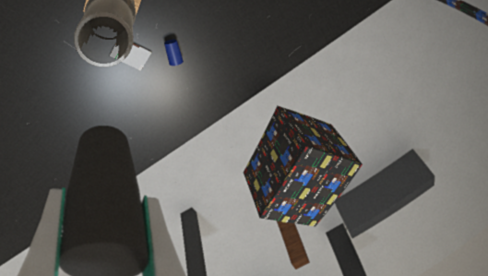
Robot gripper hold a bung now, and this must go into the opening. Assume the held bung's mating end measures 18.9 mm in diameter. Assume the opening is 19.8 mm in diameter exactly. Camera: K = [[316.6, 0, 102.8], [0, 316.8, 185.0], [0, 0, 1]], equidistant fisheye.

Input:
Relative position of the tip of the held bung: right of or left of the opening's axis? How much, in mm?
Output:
5.9 mm right

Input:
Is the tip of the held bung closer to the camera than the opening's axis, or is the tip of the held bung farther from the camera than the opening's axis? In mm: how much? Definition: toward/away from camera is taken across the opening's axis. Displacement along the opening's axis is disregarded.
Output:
18.4 mm farther

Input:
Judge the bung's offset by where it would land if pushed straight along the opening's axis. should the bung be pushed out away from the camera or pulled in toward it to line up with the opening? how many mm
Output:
pulled in toward the camera, 18.4 mm

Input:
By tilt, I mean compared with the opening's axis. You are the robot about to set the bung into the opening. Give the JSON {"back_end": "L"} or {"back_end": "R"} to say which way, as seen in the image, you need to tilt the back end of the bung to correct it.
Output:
{"back_end": "L"}

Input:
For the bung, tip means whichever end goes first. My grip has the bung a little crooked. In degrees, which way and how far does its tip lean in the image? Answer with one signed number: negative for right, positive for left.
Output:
5°

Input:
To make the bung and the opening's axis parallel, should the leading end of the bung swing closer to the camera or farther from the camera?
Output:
Farther

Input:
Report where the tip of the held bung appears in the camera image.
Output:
x=103, y=144

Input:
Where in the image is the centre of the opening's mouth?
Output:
x=103, y=40

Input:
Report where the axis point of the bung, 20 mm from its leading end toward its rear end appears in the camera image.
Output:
x=103, y=197

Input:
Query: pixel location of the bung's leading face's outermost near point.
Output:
x=107, y=125

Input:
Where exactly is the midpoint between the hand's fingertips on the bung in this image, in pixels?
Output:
x=103, y=200

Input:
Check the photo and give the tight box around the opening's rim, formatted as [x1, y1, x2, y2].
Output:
[78, 16, 128, 63]

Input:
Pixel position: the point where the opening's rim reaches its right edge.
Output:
x=128, y=44

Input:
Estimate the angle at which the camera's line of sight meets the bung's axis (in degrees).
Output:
42

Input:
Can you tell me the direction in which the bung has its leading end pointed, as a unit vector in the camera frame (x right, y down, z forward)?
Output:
[0.00, -0.76, 0.65]

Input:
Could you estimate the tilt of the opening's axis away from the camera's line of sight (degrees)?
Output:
17

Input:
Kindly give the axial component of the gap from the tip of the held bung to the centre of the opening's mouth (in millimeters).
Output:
43.5

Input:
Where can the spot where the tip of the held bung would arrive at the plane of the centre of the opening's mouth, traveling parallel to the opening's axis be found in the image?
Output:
x=110, y=84

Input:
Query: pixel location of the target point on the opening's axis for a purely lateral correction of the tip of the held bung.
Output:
x=92, y=86
